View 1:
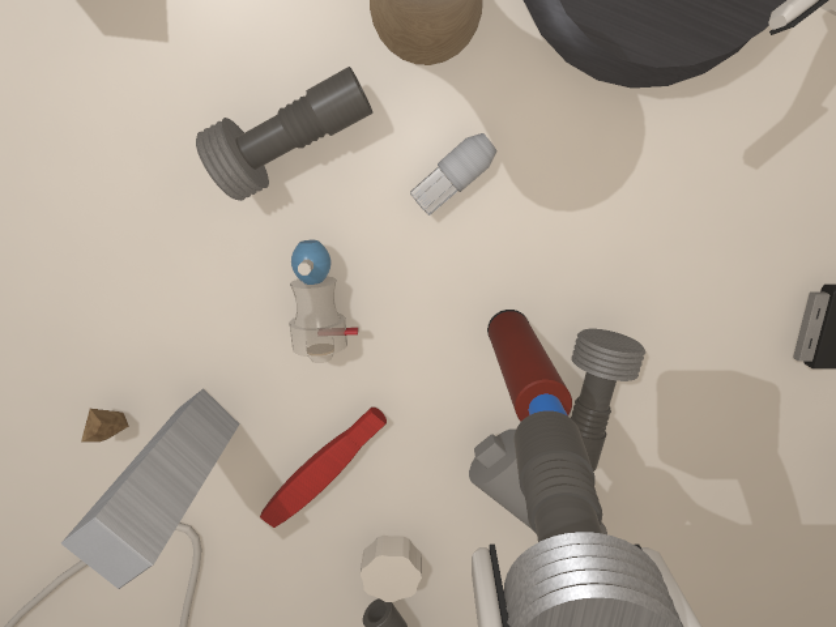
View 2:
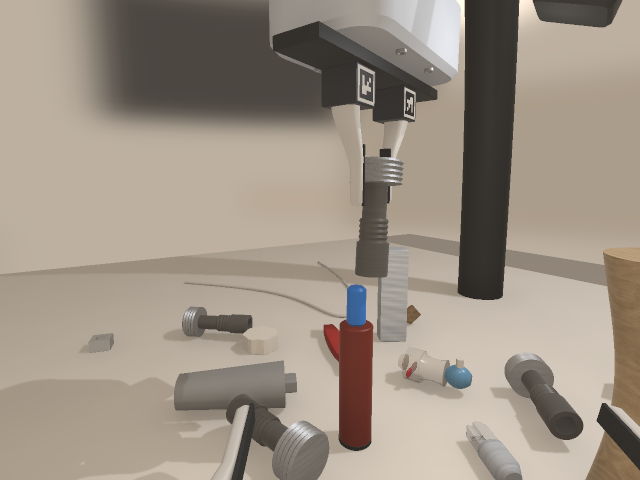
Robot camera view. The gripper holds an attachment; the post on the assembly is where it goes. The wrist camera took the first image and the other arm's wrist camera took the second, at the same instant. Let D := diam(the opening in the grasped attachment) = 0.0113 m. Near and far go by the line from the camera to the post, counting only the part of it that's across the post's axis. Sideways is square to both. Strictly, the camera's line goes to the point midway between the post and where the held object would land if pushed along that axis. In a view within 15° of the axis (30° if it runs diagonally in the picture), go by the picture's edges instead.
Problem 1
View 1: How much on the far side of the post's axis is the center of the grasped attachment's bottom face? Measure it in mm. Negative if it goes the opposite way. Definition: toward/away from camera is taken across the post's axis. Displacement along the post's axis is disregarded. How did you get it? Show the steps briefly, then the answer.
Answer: View 1: leading end at (547, 438), post at (561, 443)
View 2: leading end at (371, 275), post at (356, 286)
Let g be the gap along the axis, d the offset away from view 1's camera, and s the offset to the right in view 1
s ≈ -3.0 mm
In view 1 it looks -2.6 mm out along the axis: 0.59 g + 0.81 d + 0.01 s = -2.6
In view 2 it looks 6.3 mm out along the axis: 0.96 g + 0.03 d - 0.27 s = 6.3
Solving: g = 6.0 mm, d = -7.5 mm
Answer: -7.5
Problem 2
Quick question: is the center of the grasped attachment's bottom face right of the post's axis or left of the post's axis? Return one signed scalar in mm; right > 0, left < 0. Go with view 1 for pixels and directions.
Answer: -3.0
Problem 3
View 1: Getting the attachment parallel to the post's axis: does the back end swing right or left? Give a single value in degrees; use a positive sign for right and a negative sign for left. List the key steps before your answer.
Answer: Leading end at (547, 438)
50 mm back along its center line: (584, 600)
If it were straight, that would be at (614, 597)
The difference has a component of 28.4 px left
At about 5.72 px/mm, that's 28.4 / 5.72 = 5.0 mm
Its back end leans asin(5.0 / 50) = 6° that way, so its leading end points right
Answer: 6
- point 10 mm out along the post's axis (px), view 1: (571, 465)
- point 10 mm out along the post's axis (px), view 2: (356, 268)
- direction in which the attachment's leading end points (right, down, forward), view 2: [-0.04, 1.00, 0.06]
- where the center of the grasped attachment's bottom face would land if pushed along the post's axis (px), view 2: (370, 285)
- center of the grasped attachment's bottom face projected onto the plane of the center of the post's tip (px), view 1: (542, 426)
